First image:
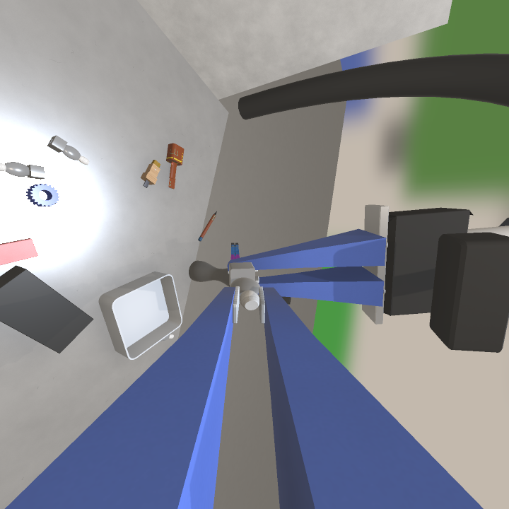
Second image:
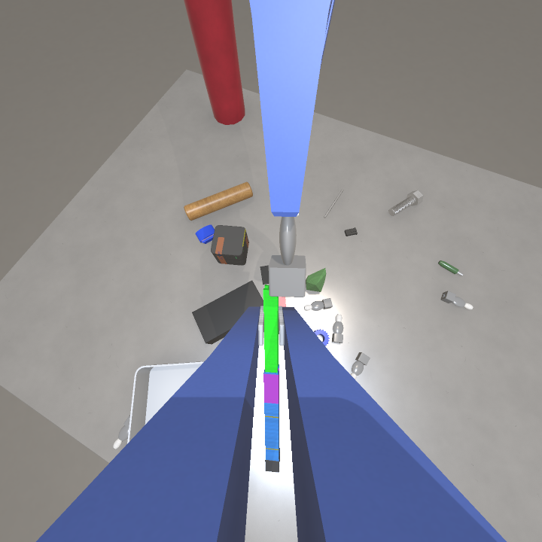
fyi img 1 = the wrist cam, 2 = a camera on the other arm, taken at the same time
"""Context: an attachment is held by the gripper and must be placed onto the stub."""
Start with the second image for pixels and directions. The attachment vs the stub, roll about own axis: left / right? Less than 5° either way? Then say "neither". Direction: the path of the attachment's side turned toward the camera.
neither

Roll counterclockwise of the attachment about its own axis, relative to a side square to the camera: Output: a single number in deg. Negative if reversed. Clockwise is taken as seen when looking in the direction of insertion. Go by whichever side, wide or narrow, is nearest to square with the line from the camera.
-2

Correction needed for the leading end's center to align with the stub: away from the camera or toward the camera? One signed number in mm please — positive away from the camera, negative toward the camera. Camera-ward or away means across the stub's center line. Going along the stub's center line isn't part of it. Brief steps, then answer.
The second image: leading end at (287, 288), stub at (270, 287)
The first image: leading end at (240, 273), stub at (235, 283)
Let g be the gap along the axis, d the offset away from the second image's camera, and s the offset to the right in the second image
s ≈ 7.7 mm
In the second image it looks -0.8 mm out along the axis: 0.93 g + 0.38 d - 0.01 s = -0.8
In the first image it looks 3.3 mm across the axis (right is positive): -1.0 d - 0.05 s = 3.3
Solving: g = 0.7 mm, d = -3.7 mm
Answer: 3.7

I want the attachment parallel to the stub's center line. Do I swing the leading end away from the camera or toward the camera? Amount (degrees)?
Toward, 5°

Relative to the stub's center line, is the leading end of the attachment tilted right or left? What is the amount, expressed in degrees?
Right, 1°

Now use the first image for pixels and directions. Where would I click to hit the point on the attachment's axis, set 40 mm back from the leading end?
(249, 299)

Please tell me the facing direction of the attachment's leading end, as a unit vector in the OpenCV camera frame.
[-0.17, -0.25, 0.95]

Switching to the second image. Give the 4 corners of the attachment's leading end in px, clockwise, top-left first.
(272, 281), (304, 282), (305, 297), (268, 296)

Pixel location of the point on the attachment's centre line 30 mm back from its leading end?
(287, 222)

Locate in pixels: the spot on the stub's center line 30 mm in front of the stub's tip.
(270, 222)

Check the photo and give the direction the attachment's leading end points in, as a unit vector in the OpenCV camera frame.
[0.02, 0.92, 0.38]

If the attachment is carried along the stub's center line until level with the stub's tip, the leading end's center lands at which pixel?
(287, 290)

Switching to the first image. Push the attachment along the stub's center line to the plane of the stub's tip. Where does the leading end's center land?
(240, 272)

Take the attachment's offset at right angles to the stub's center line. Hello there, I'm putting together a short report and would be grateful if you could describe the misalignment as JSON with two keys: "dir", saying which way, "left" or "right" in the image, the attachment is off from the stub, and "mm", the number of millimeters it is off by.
{"dir": "right", "mm": 3.6}

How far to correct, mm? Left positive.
3.6 mm
